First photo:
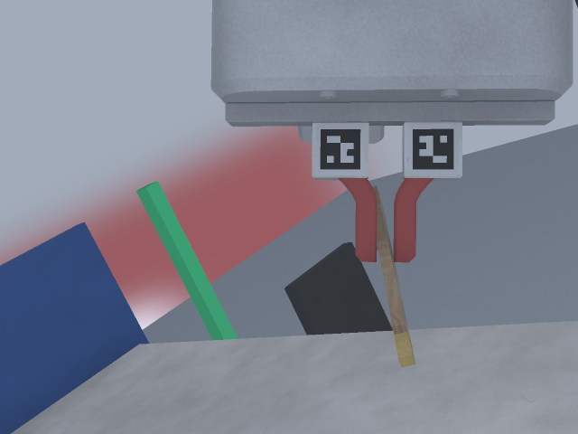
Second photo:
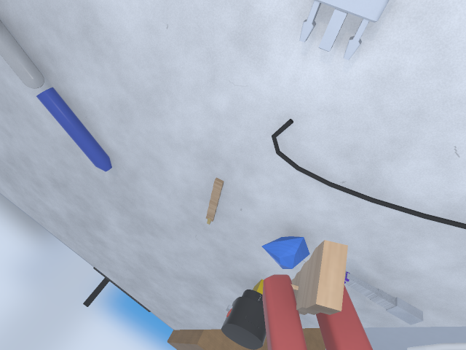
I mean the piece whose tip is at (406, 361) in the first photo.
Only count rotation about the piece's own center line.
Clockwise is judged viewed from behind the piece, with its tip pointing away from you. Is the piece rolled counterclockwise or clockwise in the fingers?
clockwise

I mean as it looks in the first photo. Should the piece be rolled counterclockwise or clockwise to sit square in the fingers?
clockwise

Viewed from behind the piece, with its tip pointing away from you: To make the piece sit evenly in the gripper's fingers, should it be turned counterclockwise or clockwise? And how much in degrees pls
counterclockwise, 15 degrees

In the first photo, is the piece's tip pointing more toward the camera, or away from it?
toward
